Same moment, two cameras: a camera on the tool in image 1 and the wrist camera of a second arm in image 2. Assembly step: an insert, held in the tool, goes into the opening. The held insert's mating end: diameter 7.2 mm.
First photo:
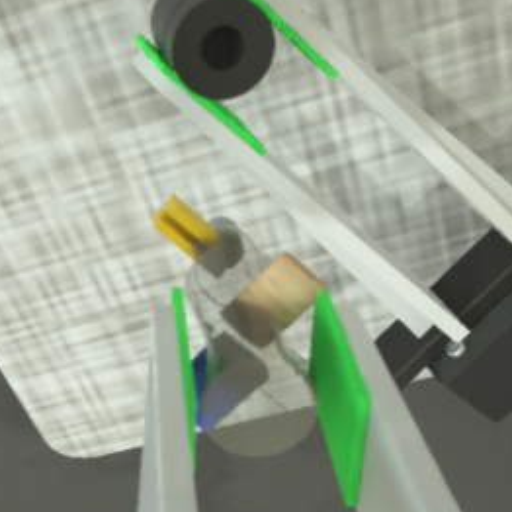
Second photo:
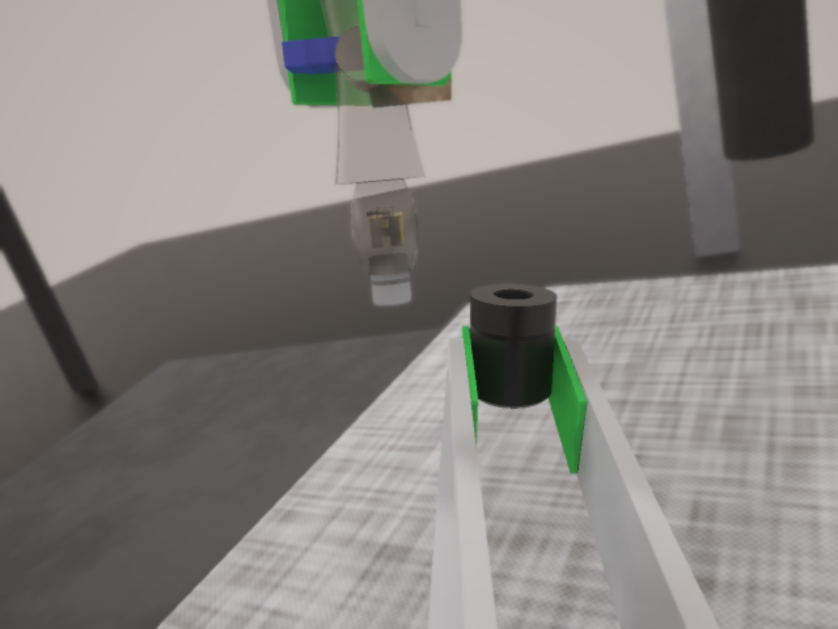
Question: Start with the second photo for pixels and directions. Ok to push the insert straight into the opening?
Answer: No. Swing the insert's tail end 5.5 degrees to the right and 5.6 degrees nearer to the camera, pivoting on its tip. Shift the insert 24.8 mm to the right and 24.2 mm further from the camera. Then guide it straight in.
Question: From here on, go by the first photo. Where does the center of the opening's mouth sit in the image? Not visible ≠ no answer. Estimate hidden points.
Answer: (223, 48)
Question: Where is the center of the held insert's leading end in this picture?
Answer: (220, 232)
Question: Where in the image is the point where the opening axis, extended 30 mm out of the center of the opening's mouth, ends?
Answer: (268, 96)
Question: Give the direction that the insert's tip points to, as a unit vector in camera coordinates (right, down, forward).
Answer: [0.00, -0.46, 0.89]
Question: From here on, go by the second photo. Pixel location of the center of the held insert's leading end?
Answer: (392, 301)
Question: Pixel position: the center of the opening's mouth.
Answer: (513, 294)
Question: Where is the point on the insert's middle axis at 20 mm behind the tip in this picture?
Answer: (381, 194)
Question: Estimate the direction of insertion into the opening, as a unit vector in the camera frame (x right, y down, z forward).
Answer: [0.00, 0.96, 0.29]
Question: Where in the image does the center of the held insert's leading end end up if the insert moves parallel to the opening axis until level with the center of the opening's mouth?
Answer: (392, 325)
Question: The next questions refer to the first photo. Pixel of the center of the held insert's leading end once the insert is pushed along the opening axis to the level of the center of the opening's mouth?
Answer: (214, 223)
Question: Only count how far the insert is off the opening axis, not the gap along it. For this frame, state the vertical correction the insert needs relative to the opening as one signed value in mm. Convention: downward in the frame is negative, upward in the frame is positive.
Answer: +34.6 mm
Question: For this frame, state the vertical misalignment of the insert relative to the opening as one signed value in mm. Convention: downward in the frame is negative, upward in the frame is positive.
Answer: -34.6 mm
